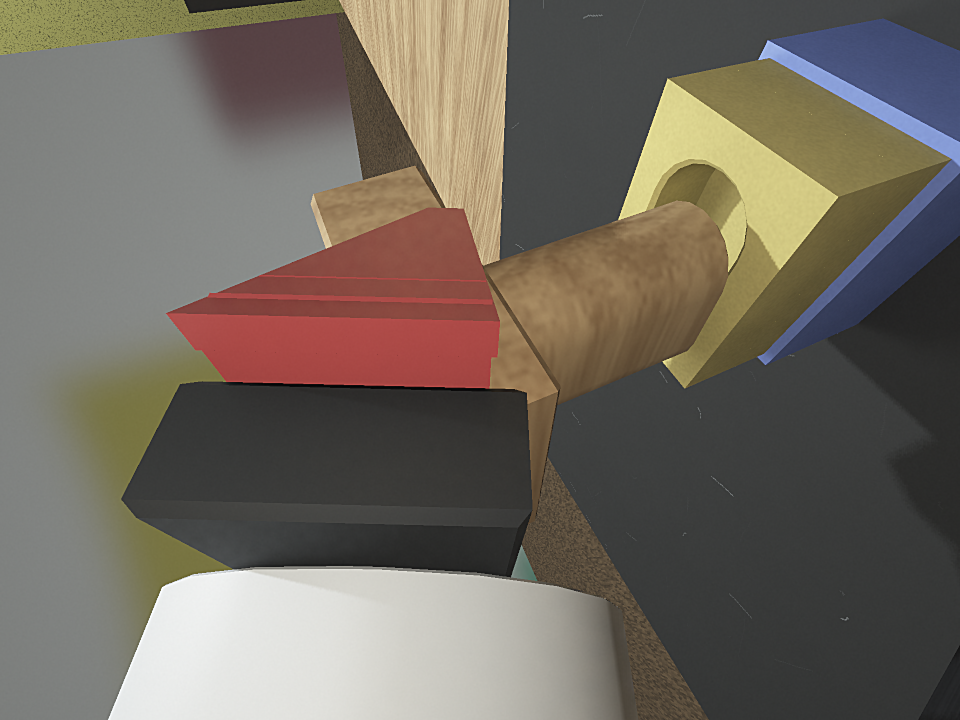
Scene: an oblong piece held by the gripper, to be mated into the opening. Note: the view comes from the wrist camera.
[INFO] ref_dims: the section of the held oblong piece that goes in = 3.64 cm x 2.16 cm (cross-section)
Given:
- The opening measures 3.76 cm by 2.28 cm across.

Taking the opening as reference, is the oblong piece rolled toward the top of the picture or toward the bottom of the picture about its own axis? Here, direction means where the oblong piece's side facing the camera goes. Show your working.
Across its tip, its midline runs from (649, 254) to (708, 313)
Matched to the opening, that would run from (649, 253) to (707, 315)
So it's rolled about 3° toward the top of the picture
Answer: up
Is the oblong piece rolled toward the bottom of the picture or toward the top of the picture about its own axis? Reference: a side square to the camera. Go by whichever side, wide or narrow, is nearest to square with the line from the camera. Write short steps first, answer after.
Across its tip, its midline runs from (649, 254) to (708, 313)
Square to the camera, that would run from (660, 239) to (693, 325)
So it's rolled about 34° toward the top of the picture
Answer: up
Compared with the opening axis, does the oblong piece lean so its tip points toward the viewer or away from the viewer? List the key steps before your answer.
Tip at (677, 282)
30 mm back along its center line: (550, 330)
If it were straight, that would be at (553, 326)
The difference has a component of 4.6 px away from the viewer
At about 2.23 px/mm, that's 4.6 / 2.23 = 2.1 mm
Its tail end leans asin(2.1 / 30) = 4° that way, so its tip points toward the viewer
Answer: toward
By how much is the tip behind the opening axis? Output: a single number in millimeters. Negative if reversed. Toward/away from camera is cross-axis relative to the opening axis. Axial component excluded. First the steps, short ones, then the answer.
Tip at (677, 282), opening at (677, 253)
Gap along the axis ≈ 3.8 mm
Pushed straight in, it lands at (691, 277)
Its miss has a component of 6.1 px toward the viewer
Scale that way ≈ 3.5 px/mm
Offset = 6.1 / 3.5 = 1.7 mm
Answer: -1.7
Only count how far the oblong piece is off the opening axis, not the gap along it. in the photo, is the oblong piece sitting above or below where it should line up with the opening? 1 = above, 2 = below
2
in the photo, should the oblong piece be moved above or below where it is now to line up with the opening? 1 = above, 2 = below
1
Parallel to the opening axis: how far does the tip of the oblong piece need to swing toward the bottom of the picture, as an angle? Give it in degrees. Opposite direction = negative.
1
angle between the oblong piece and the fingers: 66°
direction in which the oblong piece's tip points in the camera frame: [0.92, -0.35, 0.19]
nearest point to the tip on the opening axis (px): (663, 258)
